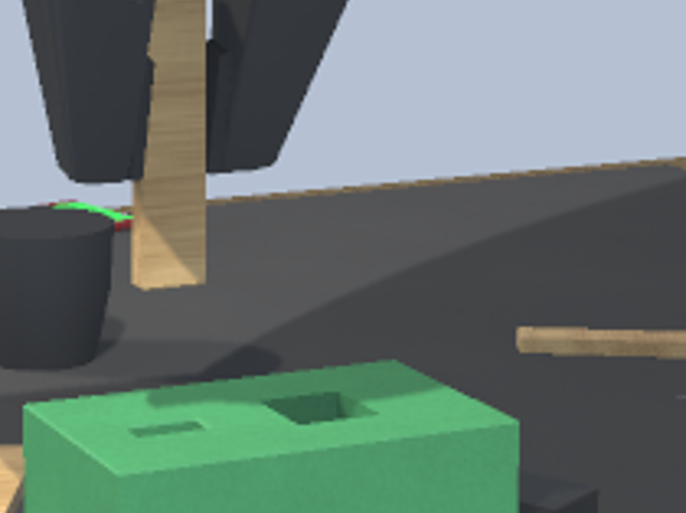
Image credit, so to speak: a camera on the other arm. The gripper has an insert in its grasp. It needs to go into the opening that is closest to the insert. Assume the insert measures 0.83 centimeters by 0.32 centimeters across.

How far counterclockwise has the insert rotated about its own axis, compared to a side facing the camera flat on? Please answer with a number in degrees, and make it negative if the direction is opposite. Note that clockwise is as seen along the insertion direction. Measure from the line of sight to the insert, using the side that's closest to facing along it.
24
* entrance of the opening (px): (167, 426)
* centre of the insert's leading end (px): (168, 285)
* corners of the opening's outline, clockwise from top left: (125, 426), (195, 417), (210, 427), (139, 436)
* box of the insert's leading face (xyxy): [132, 279, 205, 291]
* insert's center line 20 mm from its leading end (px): (168, 123)
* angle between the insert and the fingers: 13°
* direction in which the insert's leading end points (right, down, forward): [0.02, 0.98, 0.21]
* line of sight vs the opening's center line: 73°
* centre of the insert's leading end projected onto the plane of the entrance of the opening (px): (168, 427)
